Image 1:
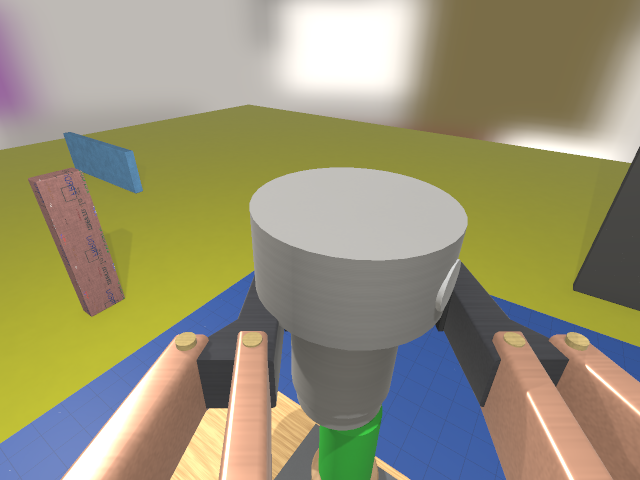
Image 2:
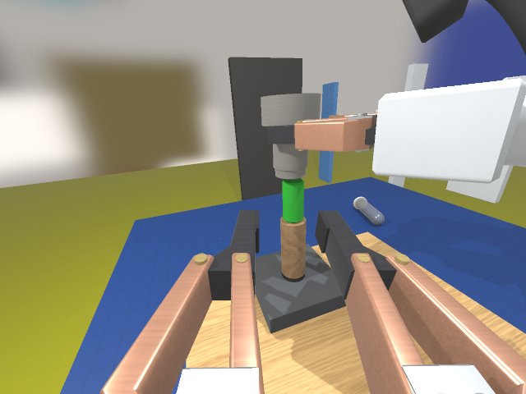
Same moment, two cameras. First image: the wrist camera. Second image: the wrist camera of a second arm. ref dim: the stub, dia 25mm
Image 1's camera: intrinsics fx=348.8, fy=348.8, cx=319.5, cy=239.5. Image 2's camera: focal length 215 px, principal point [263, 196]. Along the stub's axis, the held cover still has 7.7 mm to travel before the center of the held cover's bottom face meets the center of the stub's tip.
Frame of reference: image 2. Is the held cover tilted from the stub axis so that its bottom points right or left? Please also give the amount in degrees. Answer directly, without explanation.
Left, 0.3 degrees
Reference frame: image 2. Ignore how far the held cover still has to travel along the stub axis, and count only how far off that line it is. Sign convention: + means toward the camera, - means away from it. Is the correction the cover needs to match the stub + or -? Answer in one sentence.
The correction is -.
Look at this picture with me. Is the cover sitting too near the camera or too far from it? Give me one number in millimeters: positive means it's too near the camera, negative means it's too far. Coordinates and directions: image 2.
+4.3 mm
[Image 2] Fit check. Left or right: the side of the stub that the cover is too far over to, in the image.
Left
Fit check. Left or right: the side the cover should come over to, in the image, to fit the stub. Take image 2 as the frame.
Right
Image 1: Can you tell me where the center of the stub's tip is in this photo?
[351, 402]
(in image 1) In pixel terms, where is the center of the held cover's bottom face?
[339, 388]
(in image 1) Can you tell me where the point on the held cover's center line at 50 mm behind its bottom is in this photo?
[348, 287]
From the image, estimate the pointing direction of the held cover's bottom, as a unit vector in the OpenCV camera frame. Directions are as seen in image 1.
[-0.03, 0.86, 0.51]
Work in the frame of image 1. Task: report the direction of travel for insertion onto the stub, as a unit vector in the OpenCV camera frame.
[-0.02, 0.86, 0.51]
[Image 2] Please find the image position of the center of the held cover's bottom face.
[290, 174]
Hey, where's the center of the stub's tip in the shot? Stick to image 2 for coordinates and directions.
[293, 180]
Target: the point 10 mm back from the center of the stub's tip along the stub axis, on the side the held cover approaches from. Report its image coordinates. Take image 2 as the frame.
[293, 171]
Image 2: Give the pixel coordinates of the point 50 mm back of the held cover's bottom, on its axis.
[290, 127]
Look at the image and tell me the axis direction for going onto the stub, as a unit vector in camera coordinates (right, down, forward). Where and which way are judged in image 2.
[0.05, 0.92, 0.38]
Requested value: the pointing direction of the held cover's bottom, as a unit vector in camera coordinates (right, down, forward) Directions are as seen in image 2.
[0.05, 0.93, 0.37]
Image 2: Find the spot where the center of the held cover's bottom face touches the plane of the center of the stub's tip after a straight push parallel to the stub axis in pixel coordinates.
[290, 181]
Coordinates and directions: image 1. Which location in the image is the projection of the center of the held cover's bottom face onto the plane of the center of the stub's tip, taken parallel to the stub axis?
[338, 401]
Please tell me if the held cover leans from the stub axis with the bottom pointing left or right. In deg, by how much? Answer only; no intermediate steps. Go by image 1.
Left, 0.6 degrees
